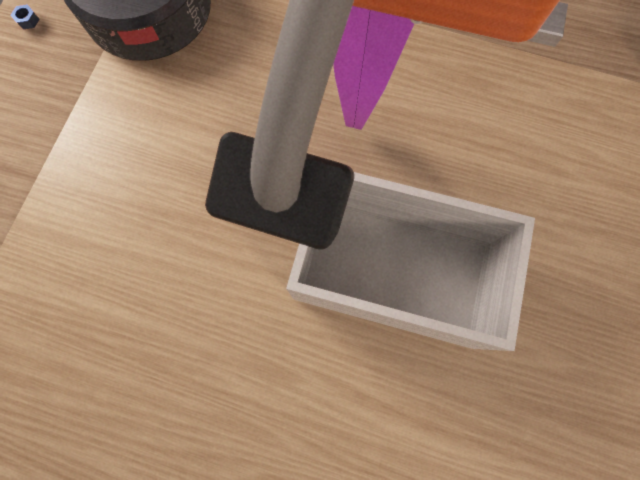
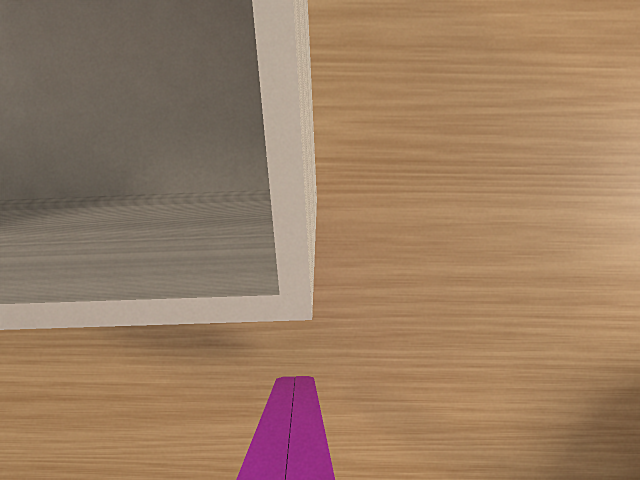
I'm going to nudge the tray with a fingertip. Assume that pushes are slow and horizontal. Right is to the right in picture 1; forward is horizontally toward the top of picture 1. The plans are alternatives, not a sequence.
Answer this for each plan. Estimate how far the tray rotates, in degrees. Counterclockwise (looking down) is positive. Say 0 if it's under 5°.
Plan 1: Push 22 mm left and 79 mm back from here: 30
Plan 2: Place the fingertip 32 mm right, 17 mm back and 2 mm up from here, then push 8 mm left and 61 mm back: 0
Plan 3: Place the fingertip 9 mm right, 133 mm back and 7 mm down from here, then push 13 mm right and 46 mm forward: 0
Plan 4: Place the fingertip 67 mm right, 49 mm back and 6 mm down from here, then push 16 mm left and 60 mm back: -38
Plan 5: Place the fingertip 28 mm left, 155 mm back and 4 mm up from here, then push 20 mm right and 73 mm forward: -23
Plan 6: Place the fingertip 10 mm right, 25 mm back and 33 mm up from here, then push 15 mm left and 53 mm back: 24
